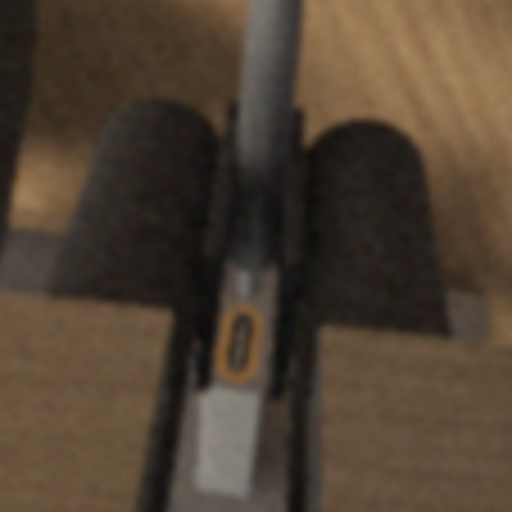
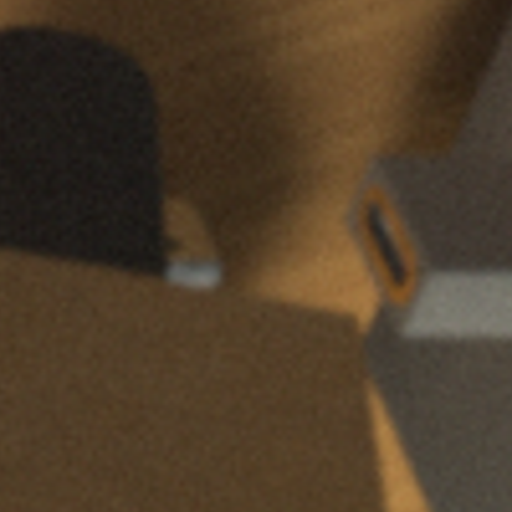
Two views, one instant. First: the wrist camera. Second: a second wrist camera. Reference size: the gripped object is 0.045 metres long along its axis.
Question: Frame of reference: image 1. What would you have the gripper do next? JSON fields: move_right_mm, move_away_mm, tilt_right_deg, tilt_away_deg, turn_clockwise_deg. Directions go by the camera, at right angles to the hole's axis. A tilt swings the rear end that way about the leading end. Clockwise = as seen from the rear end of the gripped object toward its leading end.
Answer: {"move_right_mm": -0.4, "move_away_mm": 0.4, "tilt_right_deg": 0, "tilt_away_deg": 0, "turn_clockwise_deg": 3}
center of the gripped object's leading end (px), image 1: (251, 268)
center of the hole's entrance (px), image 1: (240, 342)
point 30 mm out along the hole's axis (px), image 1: (256, 182)
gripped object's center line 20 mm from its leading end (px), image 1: (263, 148)
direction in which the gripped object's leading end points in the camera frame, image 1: [-0.06, 0.77, 0.63]
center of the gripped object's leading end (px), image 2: (203, 242)
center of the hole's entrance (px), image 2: (387, 244)
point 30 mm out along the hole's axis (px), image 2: (16, 241)
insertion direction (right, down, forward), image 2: [0.95, 0.01, 0.31]
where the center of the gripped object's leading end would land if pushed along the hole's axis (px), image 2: (390, 243)
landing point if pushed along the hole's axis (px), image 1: (243, 345)
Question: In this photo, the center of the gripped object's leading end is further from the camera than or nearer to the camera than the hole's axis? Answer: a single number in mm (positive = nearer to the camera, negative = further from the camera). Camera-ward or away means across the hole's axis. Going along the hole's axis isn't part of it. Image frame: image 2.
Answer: 0.6
